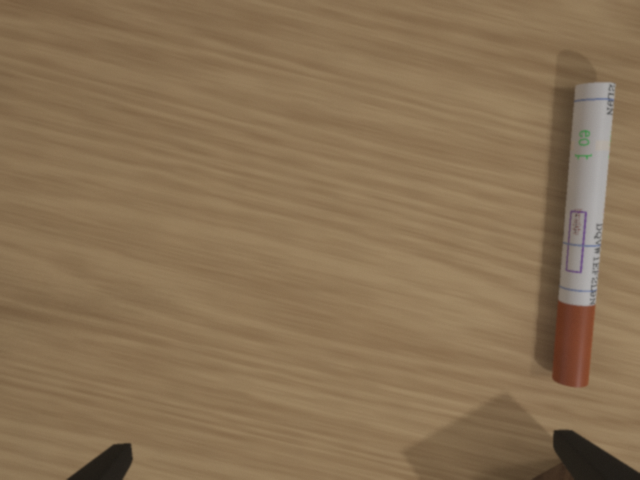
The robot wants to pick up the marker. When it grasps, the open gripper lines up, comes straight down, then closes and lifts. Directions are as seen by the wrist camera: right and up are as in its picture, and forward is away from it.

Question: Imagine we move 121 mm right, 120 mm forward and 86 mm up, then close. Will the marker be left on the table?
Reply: Yes.
